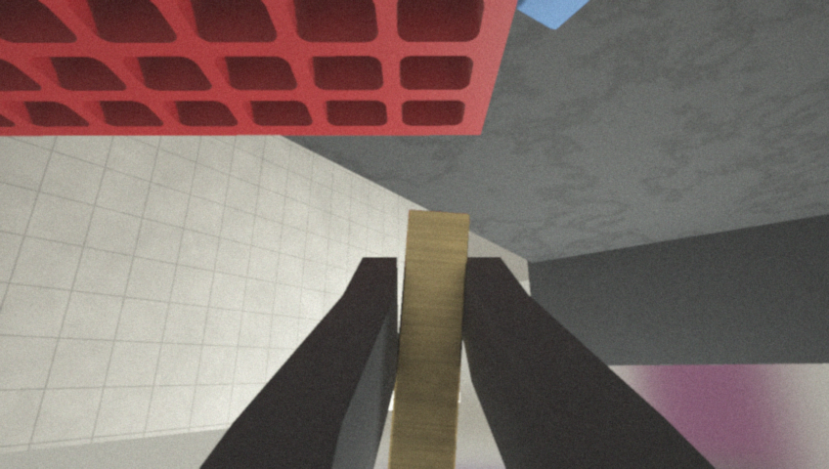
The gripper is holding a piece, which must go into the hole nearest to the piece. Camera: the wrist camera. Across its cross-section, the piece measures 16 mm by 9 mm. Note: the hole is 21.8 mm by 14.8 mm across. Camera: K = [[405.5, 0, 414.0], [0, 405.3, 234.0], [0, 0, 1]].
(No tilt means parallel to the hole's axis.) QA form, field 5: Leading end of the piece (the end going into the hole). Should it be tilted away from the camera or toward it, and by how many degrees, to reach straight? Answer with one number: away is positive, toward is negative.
10°

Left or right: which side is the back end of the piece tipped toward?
Left

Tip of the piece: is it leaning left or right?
Right.

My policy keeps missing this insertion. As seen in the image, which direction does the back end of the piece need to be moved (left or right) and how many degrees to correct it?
Right, 5 degrees

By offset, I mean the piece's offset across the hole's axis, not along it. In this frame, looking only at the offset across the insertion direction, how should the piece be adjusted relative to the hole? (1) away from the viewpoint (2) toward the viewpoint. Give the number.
2

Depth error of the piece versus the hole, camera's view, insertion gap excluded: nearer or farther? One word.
farther
